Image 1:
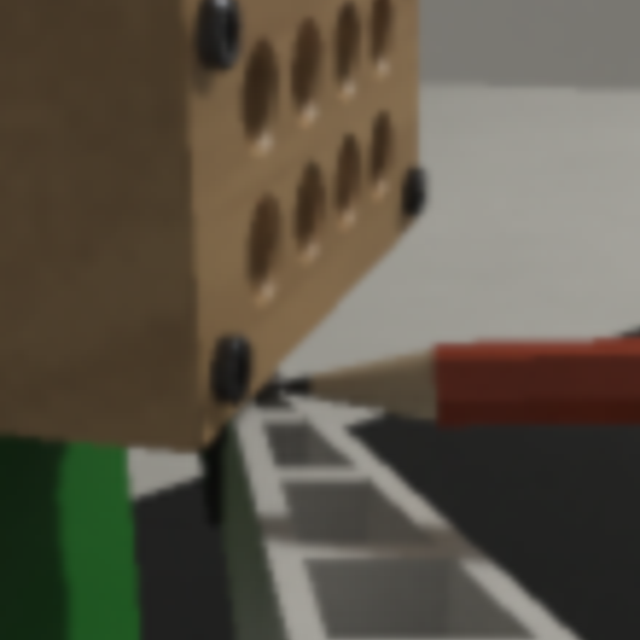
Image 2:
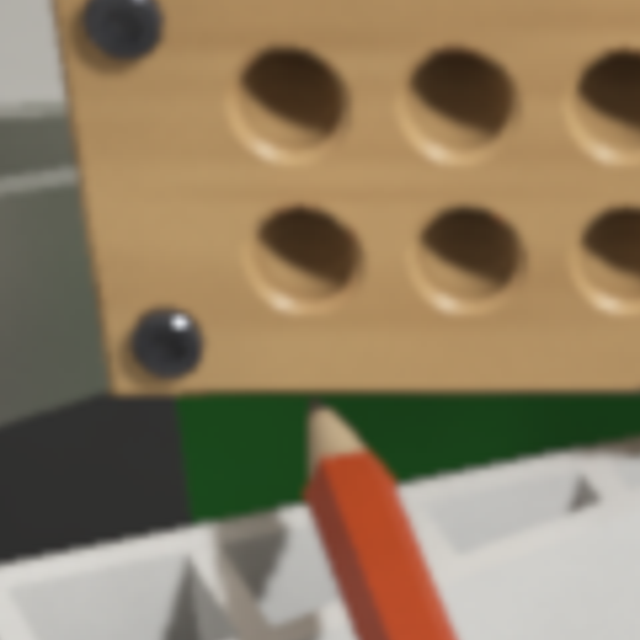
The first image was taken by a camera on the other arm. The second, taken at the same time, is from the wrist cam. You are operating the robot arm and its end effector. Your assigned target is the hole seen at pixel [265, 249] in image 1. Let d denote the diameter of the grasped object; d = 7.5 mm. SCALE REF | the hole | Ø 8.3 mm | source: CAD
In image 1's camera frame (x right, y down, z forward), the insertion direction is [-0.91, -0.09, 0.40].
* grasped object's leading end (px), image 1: [271, 387]
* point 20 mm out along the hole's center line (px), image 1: [497, 261]
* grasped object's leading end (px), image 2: [314, 401]
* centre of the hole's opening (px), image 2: [304, 260]
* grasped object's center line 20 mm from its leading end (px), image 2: [362, 523]
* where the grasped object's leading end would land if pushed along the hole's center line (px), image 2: [315, 399]
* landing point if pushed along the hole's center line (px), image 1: [268, 387]

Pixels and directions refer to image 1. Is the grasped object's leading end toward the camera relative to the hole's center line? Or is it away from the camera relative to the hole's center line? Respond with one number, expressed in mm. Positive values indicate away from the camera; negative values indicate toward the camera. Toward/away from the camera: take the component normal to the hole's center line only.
4

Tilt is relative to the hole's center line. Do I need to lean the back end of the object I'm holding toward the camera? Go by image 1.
Yes.

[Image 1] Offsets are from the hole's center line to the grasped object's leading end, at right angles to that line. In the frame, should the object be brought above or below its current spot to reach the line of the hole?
Above

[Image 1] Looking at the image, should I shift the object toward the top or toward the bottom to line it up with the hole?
Shift it toward the top of the image.

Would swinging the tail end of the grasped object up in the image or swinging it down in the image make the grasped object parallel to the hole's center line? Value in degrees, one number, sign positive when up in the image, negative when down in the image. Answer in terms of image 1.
-6

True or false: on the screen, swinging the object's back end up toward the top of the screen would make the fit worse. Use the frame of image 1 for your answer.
True

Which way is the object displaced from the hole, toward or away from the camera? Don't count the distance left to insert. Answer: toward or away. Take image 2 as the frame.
away

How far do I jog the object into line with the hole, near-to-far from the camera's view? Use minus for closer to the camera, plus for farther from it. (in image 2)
-13 mm
